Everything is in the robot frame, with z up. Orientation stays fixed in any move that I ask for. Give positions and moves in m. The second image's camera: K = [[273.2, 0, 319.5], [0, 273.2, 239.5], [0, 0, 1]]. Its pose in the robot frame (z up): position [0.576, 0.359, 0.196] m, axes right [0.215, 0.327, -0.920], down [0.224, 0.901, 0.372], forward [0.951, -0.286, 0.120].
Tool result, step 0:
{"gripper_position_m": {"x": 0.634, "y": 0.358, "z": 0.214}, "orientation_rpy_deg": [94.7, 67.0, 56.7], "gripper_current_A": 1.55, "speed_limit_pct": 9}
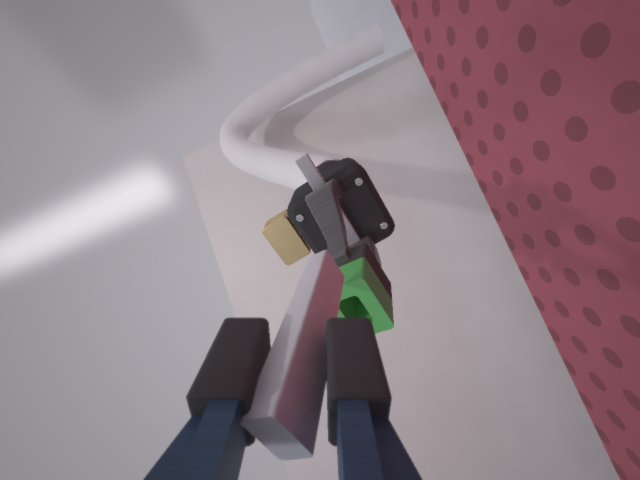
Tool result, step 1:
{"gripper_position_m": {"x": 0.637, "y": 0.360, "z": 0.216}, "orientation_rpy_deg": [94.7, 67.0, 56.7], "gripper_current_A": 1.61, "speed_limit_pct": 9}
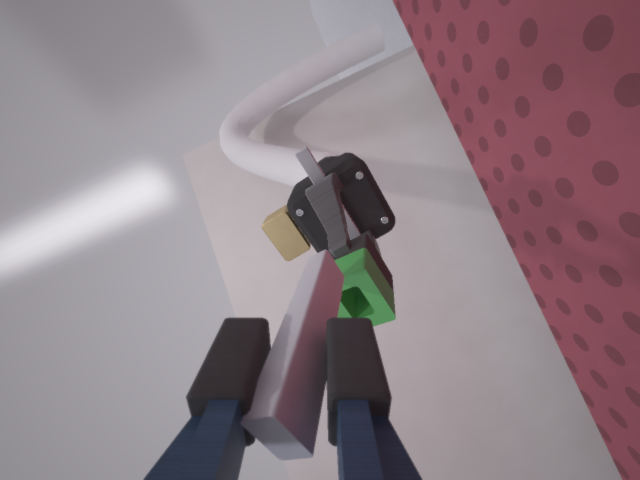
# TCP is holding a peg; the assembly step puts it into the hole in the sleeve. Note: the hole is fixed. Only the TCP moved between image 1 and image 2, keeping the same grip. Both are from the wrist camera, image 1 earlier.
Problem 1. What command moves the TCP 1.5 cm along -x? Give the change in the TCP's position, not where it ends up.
{"x": -0.015, "y": 0.000, "z": 0.000}
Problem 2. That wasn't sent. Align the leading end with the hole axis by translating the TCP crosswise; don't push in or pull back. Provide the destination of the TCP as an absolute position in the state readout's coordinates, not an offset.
{"x": 0.648, "y": 0.374, "z": 0.213}
